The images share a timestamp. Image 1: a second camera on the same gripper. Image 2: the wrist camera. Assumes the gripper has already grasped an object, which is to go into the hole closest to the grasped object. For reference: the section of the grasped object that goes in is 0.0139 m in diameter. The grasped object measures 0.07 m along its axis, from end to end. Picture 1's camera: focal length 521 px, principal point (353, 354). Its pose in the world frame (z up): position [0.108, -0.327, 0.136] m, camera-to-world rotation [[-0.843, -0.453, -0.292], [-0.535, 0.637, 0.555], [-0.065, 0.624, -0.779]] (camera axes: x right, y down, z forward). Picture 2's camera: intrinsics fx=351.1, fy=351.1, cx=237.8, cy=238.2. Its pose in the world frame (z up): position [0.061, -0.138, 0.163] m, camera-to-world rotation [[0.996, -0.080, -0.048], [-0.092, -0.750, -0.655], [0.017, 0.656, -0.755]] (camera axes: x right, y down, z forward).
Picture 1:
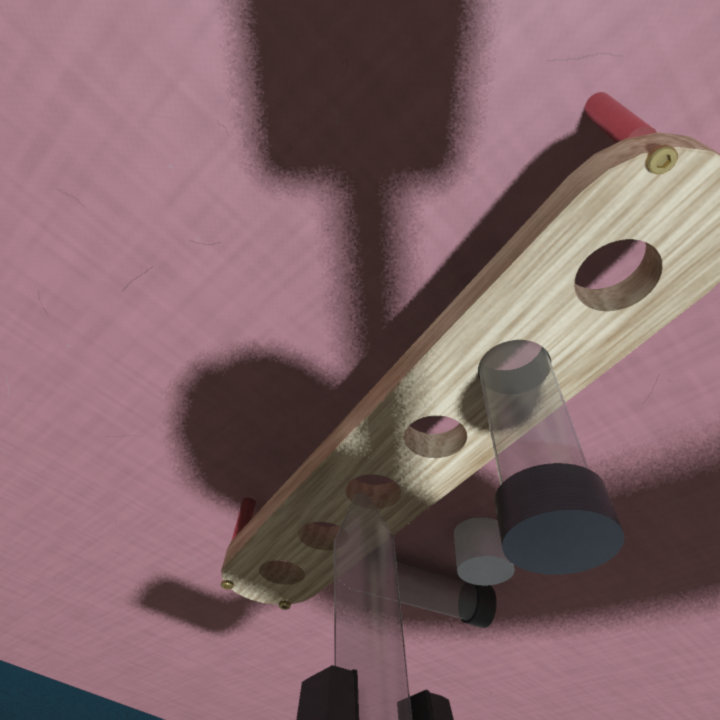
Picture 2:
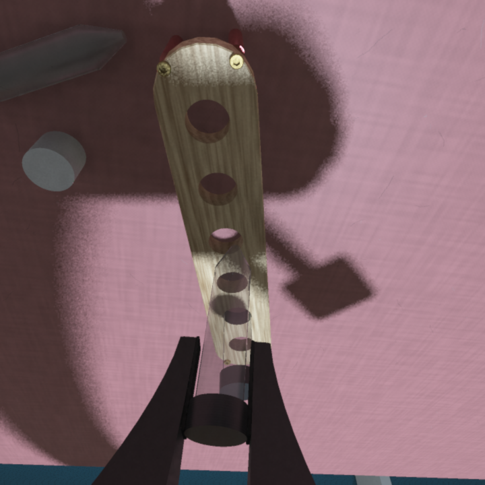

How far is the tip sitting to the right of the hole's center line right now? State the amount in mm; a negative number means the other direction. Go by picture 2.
3.9

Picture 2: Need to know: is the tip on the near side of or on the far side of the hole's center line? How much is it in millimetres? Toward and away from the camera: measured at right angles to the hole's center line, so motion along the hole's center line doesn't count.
0.2 mm to the far side

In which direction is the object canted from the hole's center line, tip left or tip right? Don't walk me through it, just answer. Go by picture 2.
Right

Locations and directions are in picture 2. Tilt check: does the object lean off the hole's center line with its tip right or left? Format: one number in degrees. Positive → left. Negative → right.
-5

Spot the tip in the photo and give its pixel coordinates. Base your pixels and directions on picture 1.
(361, 496)

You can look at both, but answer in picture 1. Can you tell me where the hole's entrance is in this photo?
(373, 492)

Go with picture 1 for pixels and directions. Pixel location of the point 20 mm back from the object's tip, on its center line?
(365, 573)

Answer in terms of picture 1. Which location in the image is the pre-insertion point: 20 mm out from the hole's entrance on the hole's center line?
(370, 565)

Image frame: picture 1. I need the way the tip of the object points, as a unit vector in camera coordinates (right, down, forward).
[-0.03, -0.63, 0.77]

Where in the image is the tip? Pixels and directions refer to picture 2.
(235, 247)

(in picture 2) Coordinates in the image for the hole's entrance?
(225, 241)

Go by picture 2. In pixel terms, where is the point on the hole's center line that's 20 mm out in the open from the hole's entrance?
(225, 277)

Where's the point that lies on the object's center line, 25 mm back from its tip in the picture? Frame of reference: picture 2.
(230, 297)

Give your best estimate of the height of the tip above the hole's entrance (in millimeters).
3.4

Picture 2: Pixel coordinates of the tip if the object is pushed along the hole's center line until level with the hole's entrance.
(235, 242)

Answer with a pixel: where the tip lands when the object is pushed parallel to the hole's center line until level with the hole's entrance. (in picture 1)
(362, 485)
